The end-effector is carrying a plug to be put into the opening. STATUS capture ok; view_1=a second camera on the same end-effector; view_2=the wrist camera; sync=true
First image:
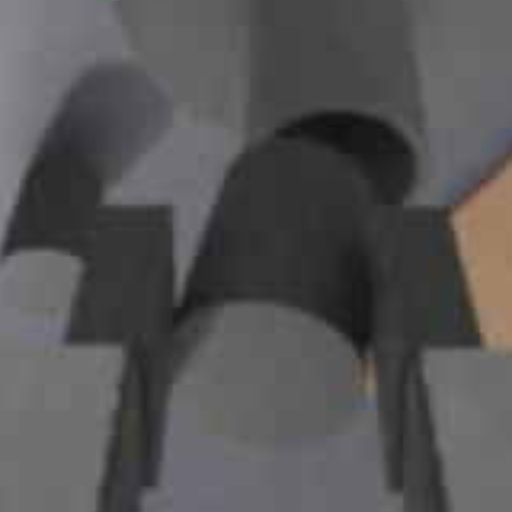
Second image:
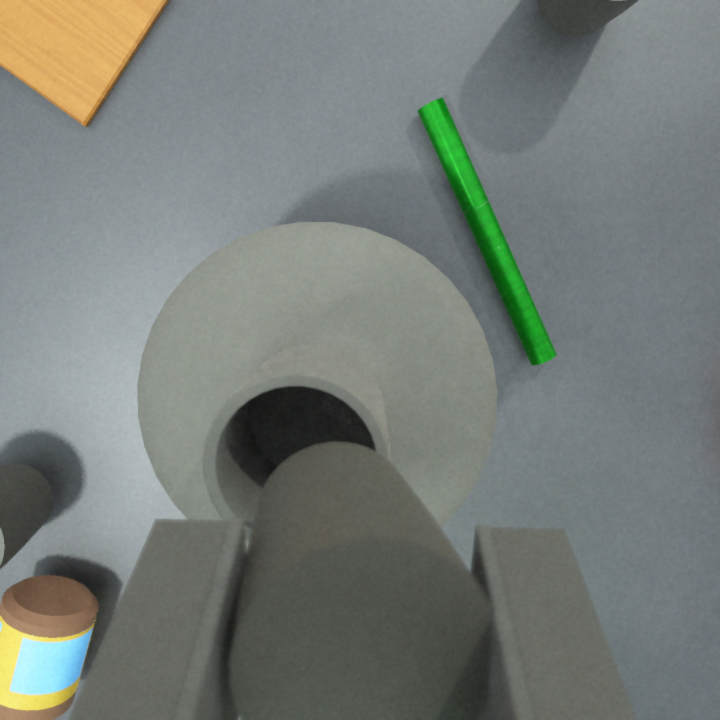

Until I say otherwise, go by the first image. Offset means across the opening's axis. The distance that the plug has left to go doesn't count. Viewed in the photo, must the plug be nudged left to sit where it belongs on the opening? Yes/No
No

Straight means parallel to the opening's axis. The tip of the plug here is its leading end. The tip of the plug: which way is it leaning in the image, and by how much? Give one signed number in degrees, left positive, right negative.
-8°

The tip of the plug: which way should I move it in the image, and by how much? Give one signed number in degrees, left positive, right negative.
8°

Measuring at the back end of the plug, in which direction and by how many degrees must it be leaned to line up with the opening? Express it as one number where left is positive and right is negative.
-8°

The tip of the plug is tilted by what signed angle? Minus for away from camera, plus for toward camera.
-4°

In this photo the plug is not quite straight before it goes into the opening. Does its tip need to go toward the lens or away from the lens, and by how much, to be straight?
Toward the lens, 4°

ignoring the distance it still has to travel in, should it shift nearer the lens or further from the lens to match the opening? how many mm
further from the lens, 4.1 mm

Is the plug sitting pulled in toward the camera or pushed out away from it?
Pulled in toward the camera, 4.1 mm.
